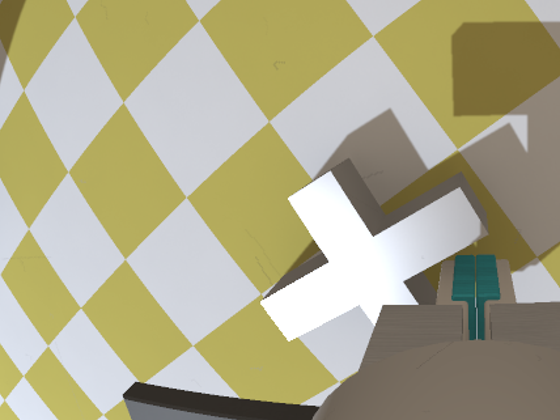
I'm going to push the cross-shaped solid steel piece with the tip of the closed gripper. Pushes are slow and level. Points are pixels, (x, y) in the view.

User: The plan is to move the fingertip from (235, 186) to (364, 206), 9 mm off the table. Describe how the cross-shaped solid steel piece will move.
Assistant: It slides, and turns clockwise by about 35° (seen from above).
